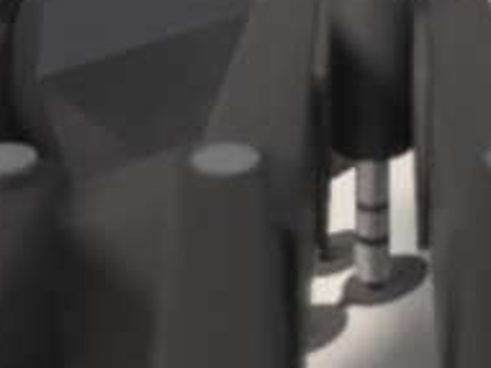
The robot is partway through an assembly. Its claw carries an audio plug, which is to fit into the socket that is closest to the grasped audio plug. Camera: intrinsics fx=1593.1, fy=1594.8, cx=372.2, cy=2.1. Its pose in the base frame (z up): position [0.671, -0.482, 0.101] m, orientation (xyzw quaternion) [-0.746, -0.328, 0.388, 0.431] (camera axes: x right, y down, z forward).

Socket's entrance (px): (384, 280)
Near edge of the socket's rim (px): (388, 288)
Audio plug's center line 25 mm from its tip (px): (372, 35)
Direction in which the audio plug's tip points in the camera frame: [0.00, 0.94, 0.34]
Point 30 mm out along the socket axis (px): (290, 8)
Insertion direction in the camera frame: [0.30, 0.90, 0.33]
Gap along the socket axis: 2 mm
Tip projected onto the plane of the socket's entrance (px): (380, 298)
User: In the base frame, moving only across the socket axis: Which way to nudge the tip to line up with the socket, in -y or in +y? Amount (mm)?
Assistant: +y, 2 mm
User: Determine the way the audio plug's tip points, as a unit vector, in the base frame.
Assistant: [-0.15, -0.26, -0.96]
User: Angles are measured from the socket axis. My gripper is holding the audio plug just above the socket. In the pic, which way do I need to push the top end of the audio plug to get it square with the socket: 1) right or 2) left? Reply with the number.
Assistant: 2
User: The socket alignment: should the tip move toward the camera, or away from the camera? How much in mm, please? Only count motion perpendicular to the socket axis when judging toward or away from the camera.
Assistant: Away, 3 mm
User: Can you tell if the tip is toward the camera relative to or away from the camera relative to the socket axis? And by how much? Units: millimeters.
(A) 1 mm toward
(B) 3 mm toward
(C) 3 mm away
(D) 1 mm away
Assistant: B
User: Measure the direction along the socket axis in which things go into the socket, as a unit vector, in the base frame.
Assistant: [0.00, 0.00, -1.00]
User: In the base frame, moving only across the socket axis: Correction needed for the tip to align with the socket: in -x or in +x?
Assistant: -x
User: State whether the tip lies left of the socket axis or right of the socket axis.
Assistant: Left
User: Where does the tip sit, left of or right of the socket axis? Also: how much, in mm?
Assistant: Left, 1 mm
